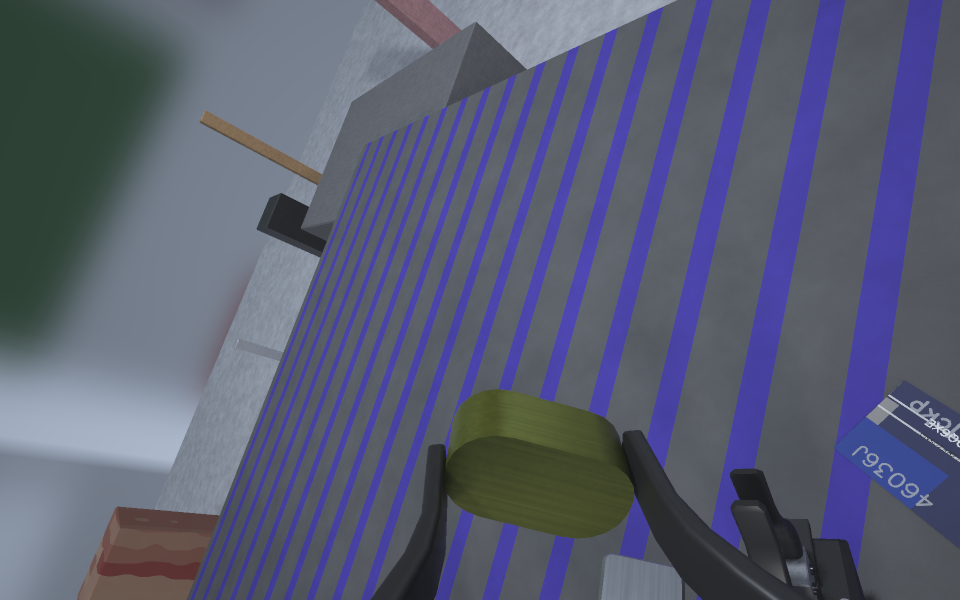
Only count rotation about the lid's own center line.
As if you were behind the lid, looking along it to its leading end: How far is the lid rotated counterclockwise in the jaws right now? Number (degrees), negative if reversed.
-19
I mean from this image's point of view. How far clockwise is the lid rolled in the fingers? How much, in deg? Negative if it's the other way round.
19
